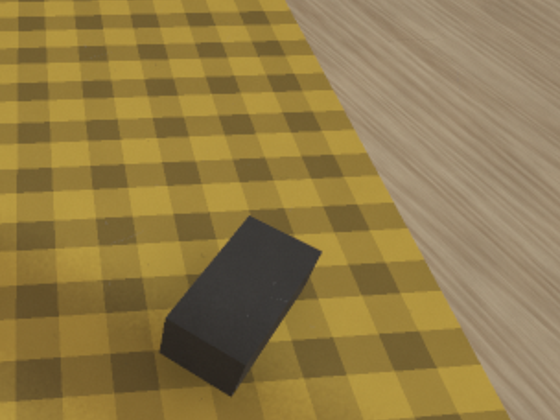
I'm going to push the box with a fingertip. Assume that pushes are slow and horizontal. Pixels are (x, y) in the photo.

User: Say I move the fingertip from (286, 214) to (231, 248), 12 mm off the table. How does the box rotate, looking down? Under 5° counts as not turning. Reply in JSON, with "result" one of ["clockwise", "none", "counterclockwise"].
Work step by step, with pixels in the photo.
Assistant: In the photo, it goes mostly left.
The center of mass is at (240, 302).
The push's line passes above the center of mass.
Pushing left, above the center of mass, turns it counterclockwise.
Answer: {"result": "counterclockwise"}
